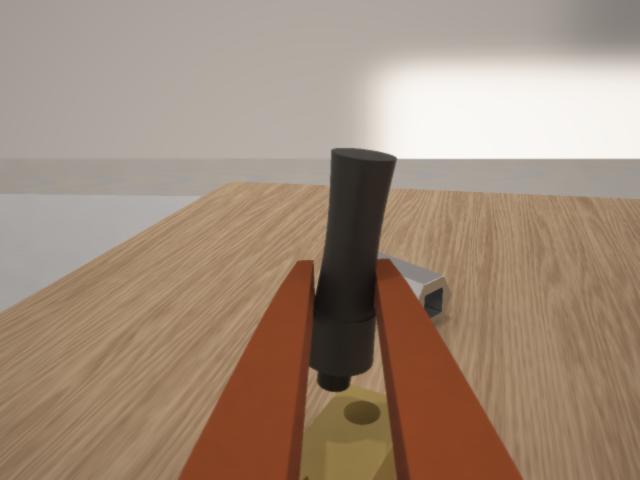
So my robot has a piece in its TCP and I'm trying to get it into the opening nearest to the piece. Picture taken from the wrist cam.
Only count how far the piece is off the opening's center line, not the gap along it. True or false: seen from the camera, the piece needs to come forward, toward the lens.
False

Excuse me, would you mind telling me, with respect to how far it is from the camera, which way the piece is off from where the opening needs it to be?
Too near the camera

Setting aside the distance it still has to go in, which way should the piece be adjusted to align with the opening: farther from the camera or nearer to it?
Farther

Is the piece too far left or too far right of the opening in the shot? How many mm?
Left, 8.9 mm

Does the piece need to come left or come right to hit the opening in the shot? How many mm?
Right, 8.9 mm

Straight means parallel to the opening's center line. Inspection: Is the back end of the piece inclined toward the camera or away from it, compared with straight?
The back end is inclined 3° away from the camera.

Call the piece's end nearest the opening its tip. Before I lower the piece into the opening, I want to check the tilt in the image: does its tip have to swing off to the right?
Yes

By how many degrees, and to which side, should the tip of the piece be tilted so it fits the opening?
8° to the right
